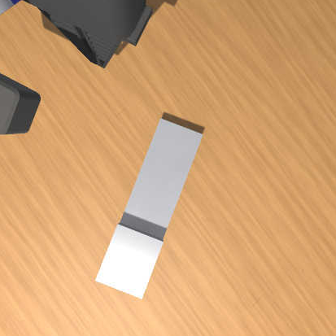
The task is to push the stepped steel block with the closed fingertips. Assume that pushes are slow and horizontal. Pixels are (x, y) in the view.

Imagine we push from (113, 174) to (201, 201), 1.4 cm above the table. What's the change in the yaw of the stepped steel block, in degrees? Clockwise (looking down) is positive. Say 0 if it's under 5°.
47
